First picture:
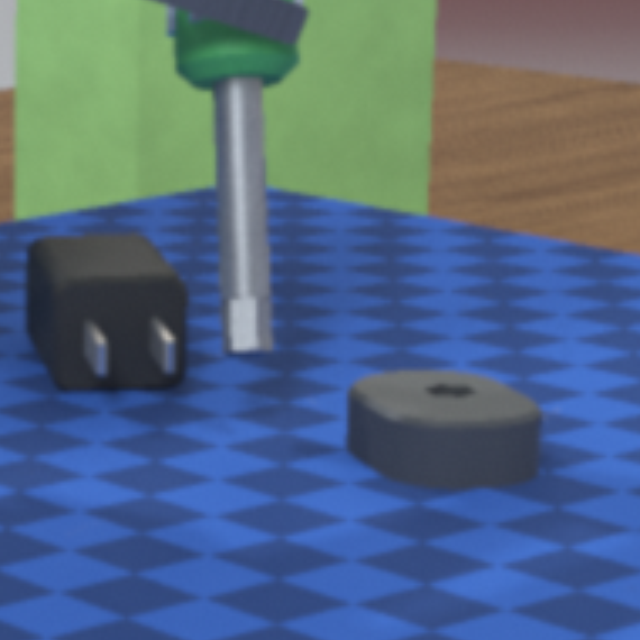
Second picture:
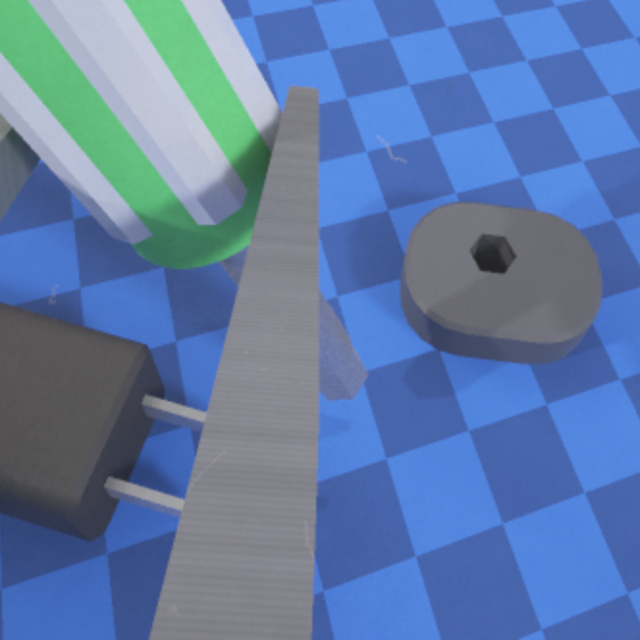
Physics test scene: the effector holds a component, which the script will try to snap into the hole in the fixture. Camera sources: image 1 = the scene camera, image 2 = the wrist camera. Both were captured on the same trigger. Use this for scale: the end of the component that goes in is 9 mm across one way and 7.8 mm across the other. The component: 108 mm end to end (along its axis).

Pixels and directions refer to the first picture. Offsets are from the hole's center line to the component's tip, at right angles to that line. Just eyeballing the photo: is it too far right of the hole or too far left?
It's too far left.
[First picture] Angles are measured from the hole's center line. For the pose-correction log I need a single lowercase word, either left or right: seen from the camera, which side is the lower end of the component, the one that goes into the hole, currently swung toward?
right
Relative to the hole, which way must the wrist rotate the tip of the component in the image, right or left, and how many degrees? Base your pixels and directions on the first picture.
Left, 4 degrees
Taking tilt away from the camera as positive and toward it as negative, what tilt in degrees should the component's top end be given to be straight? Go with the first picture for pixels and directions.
-20°
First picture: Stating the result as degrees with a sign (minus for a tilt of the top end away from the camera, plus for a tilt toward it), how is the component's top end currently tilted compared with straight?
-20°
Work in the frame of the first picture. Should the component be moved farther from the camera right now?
No
